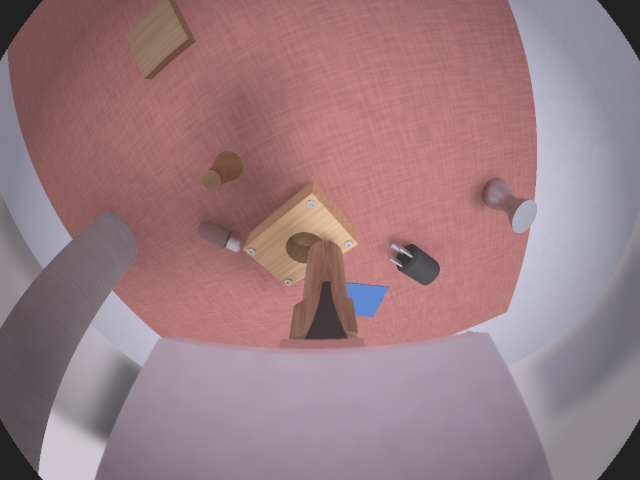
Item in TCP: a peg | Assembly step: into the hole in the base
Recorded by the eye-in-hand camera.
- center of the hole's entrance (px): [305, 248]
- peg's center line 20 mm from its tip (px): [325, 271]
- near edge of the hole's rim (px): [305, 232]
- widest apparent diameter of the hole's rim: 39 px
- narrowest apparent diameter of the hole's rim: 31 px
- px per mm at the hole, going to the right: 1.3
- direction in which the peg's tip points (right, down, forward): [0.01, -0.44, 0.90]
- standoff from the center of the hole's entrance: 10.4 mm
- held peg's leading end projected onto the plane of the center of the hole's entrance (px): [325, 247]
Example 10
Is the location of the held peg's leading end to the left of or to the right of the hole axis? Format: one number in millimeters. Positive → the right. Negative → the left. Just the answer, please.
+15.4
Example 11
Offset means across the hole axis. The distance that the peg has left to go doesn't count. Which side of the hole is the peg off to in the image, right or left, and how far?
Right, 15.4 mm
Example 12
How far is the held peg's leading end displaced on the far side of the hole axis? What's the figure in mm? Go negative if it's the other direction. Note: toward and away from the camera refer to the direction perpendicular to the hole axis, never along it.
-2.2
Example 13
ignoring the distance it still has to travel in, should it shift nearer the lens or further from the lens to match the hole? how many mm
further from the lens, 2.2 mm
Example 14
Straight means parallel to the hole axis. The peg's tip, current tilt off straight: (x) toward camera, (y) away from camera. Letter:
y
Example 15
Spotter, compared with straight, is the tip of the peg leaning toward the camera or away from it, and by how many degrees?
Away from the camera, 8°
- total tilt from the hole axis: 8°
